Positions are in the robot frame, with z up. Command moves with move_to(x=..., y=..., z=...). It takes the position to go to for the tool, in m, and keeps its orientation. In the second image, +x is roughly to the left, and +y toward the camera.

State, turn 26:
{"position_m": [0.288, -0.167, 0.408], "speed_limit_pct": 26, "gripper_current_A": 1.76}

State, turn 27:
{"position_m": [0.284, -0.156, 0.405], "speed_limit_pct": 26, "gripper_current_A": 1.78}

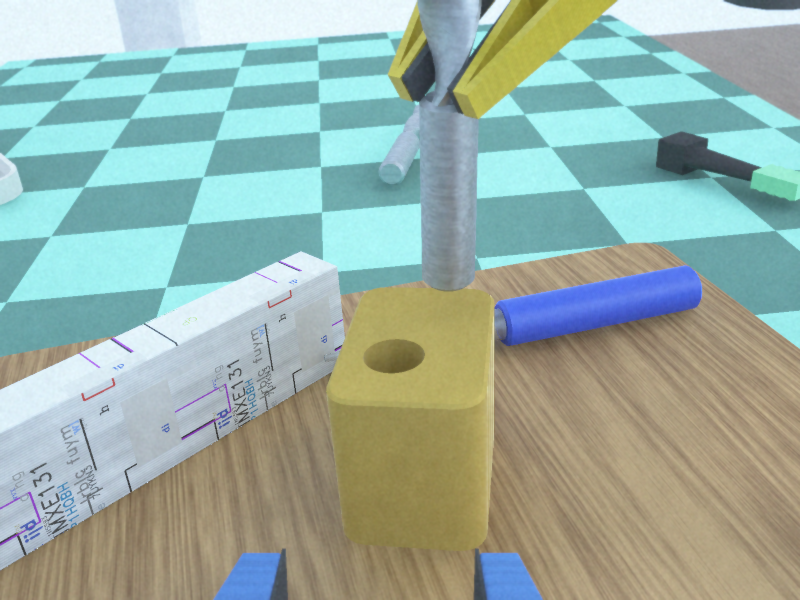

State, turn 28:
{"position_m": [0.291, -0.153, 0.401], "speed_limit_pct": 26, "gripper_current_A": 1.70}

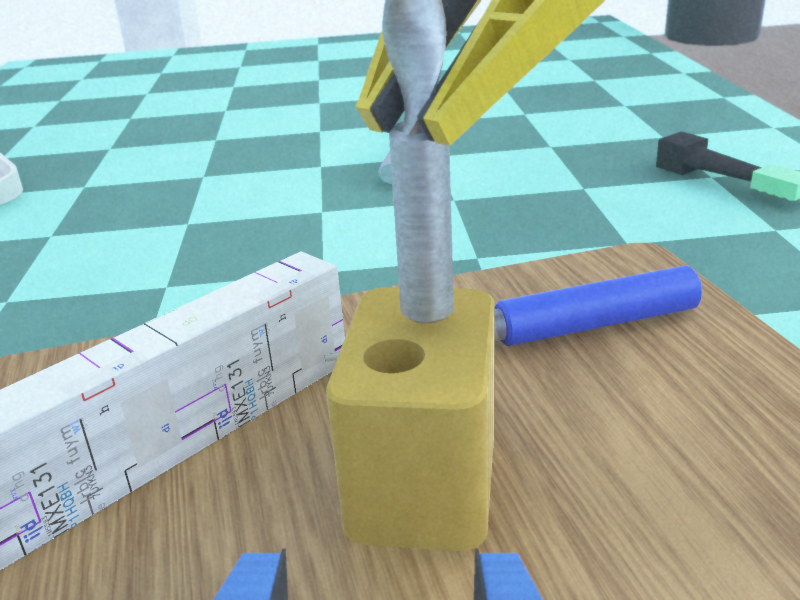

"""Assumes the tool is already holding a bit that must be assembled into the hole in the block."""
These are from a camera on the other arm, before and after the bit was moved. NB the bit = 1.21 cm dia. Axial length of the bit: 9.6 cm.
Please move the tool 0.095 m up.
move_to(x=0.291, y=-0.153, z=0.496)
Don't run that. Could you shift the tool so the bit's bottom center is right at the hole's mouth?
move_to(x=0.300, y=-0.143, z=0.397)
